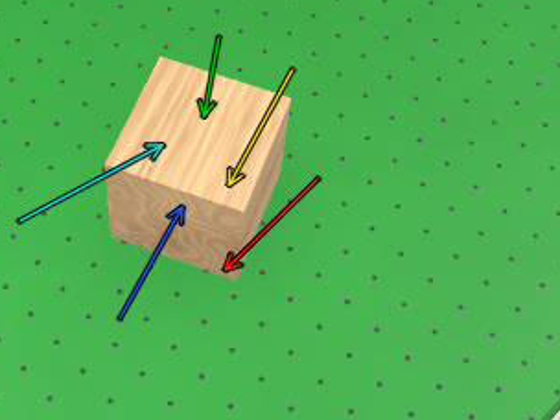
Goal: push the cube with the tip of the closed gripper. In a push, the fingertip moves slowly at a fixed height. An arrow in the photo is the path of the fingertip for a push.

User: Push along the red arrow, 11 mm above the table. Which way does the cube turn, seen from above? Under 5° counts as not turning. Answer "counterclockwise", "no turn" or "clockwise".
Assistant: clockwise
